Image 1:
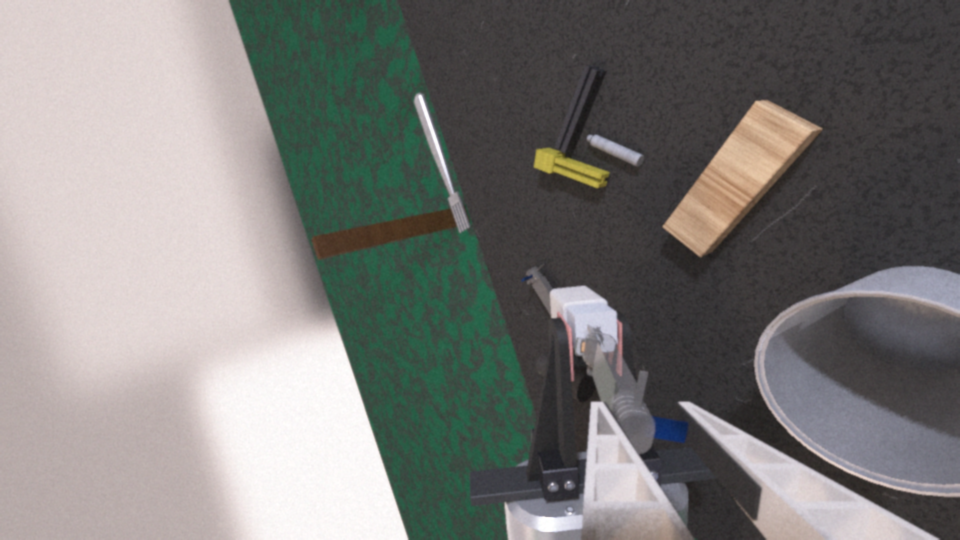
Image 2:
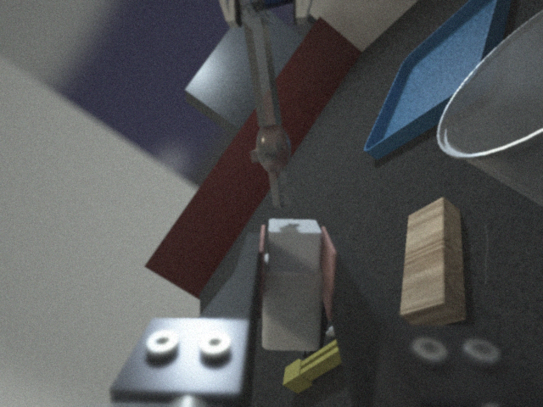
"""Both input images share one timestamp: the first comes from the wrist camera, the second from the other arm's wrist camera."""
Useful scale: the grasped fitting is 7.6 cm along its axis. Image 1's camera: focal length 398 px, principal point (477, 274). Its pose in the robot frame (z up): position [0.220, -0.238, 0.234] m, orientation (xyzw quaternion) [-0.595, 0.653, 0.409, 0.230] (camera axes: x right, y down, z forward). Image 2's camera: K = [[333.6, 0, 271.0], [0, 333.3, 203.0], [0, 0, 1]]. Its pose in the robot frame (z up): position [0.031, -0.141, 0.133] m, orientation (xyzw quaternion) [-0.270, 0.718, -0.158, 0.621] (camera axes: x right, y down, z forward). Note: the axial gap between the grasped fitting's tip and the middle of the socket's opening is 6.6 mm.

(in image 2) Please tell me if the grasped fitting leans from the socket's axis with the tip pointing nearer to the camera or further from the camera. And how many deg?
further, 1°

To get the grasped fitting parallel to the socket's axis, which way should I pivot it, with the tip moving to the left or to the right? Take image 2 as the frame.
left

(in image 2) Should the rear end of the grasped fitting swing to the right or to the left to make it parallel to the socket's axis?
right

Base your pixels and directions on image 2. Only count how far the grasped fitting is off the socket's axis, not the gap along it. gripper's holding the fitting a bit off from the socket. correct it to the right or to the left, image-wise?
to the right

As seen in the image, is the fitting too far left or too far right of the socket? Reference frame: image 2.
Too far left

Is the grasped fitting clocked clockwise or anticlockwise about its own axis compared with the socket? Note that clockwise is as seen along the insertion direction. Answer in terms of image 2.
clockwise

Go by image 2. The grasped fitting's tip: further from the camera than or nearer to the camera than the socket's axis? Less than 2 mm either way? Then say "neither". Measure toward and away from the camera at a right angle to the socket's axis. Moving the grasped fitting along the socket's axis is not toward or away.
further

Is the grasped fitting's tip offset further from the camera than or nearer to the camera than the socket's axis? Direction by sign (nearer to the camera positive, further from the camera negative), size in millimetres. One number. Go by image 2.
-3.7
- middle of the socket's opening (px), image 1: (596, 332)
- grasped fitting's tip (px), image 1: (591, 330)
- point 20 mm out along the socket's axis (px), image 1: (612, 349)
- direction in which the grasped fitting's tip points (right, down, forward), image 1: [0.13, -0.20, 0.97]
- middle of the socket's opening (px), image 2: (293, 225)
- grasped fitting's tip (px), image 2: (282, 205)
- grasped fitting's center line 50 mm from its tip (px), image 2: (262, 69)
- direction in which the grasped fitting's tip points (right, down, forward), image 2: [0.15, 0.97, 0.19]
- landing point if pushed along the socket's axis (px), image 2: (281, 222)
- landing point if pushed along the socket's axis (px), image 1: (586, 325)

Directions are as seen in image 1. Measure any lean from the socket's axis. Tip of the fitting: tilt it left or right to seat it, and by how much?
Left by 10°

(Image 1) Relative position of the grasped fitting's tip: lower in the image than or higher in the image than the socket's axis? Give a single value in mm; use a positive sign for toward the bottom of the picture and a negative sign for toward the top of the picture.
-3.4

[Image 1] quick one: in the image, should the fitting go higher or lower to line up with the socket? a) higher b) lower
b
